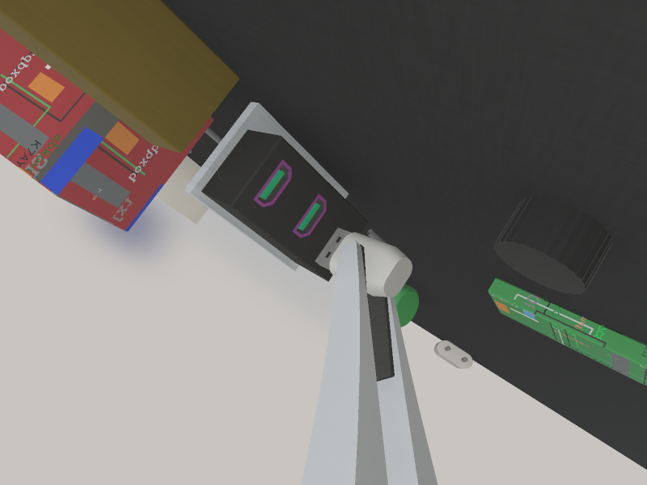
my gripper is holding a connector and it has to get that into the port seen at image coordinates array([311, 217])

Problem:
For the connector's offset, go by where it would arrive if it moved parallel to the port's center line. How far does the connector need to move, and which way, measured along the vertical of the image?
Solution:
7.0 mm toward the top
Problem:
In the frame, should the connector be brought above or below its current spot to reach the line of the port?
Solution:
Above
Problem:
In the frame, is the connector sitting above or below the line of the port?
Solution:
Below
